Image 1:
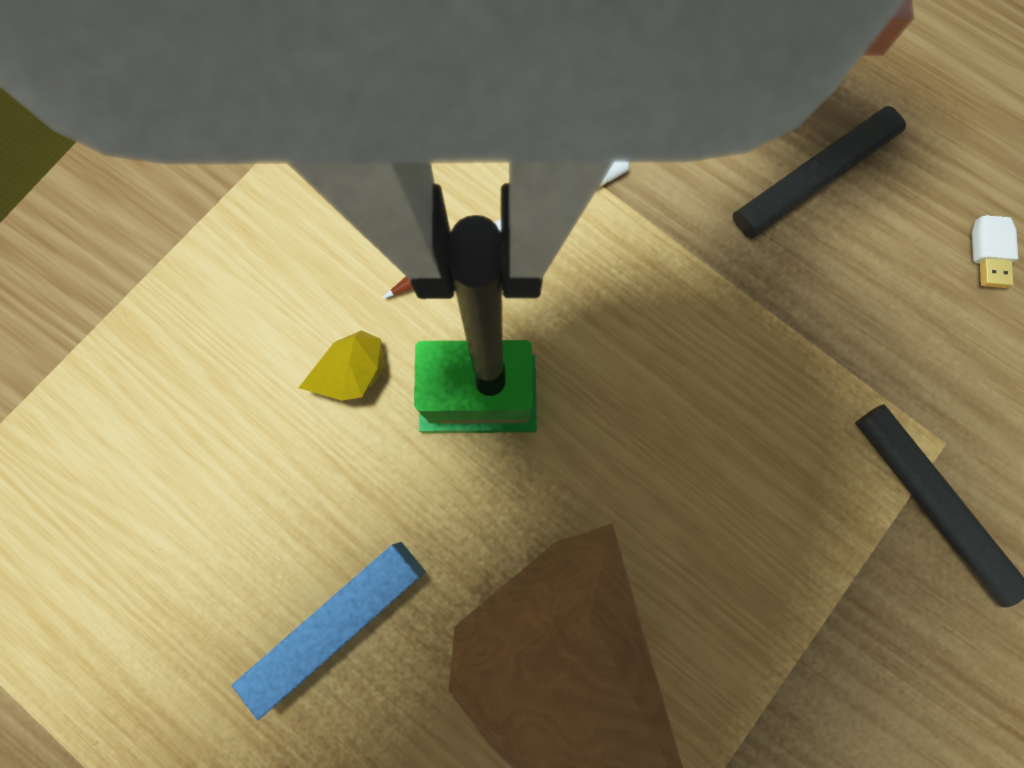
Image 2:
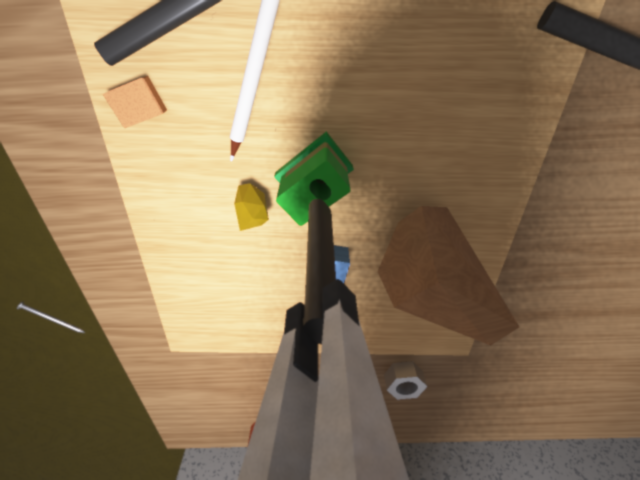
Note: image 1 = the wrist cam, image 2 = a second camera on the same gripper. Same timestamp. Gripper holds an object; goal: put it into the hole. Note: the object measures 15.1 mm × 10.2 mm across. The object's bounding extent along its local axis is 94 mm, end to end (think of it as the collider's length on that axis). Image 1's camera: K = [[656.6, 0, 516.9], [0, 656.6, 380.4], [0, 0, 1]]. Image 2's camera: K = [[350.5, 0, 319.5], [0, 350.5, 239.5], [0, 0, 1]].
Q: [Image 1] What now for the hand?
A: It's lined up and straight, so guide it straight in.
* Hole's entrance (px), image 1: [490, 374]
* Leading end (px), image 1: [487, 358]
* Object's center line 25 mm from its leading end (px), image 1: [485, 339]
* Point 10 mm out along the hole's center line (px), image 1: [489, 369]
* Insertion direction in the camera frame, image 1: [-0.02, 0.19, 0.98]
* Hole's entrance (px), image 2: [320, 189]
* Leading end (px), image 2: [320, 209]
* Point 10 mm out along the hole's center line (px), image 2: [320, 196]
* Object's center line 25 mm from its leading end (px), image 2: [320, 232]
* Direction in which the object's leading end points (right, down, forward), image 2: [-0.01, -0.54, 0.84]
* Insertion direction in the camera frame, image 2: [0.00, -0.55, 0.84]
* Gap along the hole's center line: 27 mm
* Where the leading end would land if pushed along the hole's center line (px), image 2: [320, 190]
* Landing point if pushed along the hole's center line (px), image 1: [489, 374]
